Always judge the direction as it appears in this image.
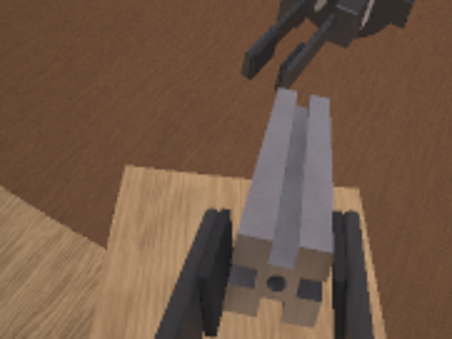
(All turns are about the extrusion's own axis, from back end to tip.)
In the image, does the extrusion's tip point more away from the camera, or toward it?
Away
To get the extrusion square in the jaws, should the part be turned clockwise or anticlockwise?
Anticlockwise
